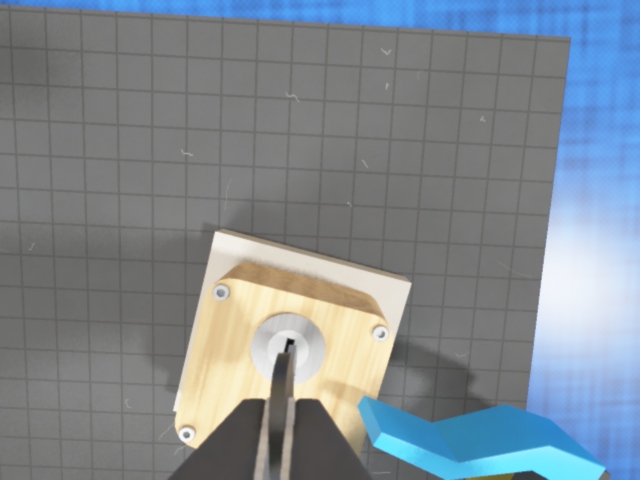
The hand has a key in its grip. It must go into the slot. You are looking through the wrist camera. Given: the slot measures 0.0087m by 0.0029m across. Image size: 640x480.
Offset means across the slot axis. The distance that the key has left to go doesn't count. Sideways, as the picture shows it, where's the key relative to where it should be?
Too far right
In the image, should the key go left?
Yes
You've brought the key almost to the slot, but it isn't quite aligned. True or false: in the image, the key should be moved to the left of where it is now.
True
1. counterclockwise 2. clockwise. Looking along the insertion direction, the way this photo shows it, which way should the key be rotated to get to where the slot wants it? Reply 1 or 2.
2
